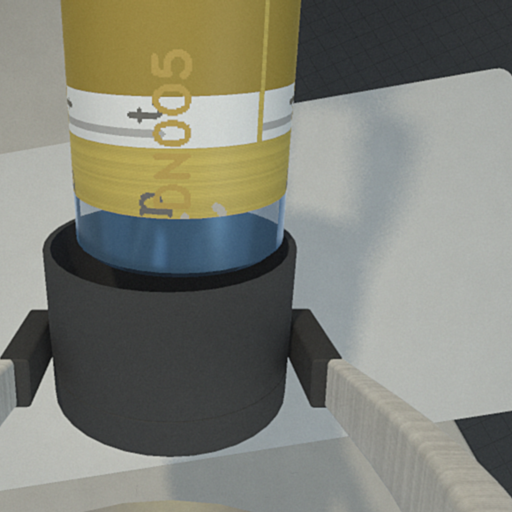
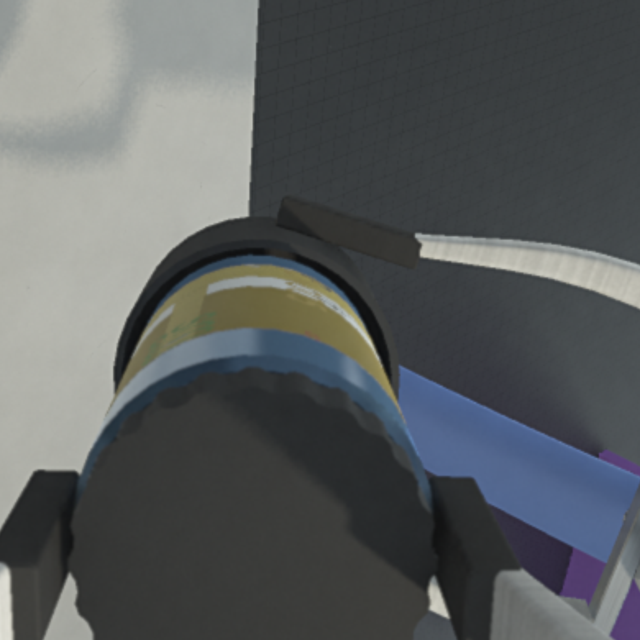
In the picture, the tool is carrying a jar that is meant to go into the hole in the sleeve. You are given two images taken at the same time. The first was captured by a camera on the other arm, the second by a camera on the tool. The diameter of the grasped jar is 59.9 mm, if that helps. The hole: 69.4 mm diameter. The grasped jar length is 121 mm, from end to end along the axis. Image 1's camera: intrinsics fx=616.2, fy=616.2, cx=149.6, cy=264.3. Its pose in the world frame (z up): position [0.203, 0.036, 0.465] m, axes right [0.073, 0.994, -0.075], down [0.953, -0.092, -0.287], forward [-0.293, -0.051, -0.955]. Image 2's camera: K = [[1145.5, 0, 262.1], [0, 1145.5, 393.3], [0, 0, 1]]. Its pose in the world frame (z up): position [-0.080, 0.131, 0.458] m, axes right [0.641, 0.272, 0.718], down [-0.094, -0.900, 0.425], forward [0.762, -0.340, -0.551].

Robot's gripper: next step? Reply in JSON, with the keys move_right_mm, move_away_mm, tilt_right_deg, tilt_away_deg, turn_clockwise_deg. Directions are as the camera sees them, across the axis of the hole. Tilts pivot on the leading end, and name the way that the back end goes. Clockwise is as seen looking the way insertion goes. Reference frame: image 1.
{"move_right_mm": -3.0, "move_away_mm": -1.1, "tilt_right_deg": 0, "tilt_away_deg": 0, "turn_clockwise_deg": 0}
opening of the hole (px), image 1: (168, 240)
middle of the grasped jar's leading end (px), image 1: (179, 237)
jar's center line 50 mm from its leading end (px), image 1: (179, 59)
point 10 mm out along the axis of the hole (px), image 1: (168, 208)
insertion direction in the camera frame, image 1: [0.02, 0.92, 0.40]
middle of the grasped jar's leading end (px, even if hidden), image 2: (255, 370)
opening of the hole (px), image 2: (256, 382)
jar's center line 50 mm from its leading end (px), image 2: (254, 428)
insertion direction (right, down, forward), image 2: [0.00, -0.27, 0.96]
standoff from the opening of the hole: 0.5 mm
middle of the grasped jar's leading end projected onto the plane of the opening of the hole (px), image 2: (255, 370)
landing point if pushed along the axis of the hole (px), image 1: (179, 239)
